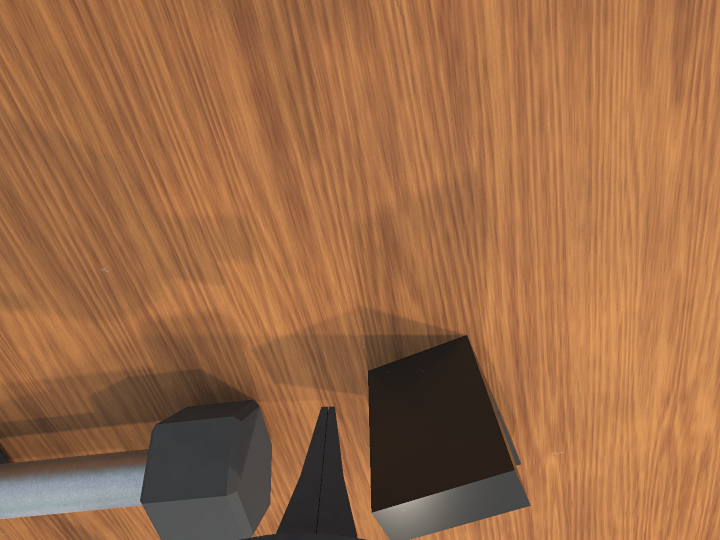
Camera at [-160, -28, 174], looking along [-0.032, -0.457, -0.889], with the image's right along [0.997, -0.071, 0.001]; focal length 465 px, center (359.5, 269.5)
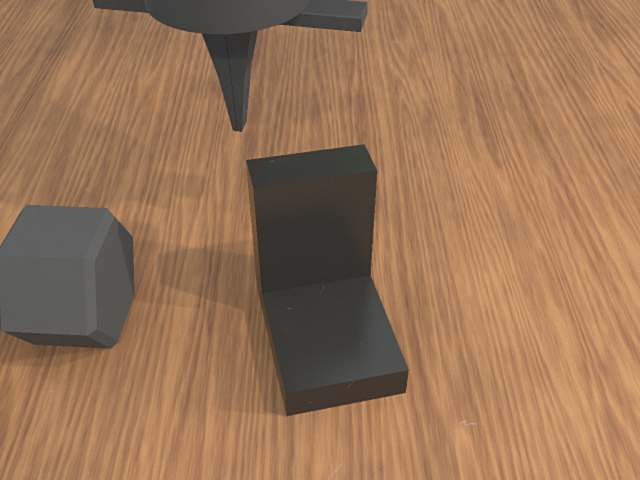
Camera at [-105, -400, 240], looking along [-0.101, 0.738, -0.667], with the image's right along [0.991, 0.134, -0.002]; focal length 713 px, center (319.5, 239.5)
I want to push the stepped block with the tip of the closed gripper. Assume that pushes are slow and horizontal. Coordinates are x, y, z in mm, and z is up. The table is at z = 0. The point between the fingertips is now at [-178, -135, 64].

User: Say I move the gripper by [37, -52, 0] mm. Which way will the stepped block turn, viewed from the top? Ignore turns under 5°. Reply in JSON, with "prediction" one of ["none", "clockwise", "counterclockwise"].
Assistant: {"prediction": "counterclockwise"}

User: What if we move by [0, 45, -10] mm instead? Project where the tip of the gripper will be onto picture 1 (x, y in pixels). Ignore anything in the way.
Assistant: [314, 272]

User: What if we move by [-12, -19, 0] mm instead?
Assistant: [298, 457]
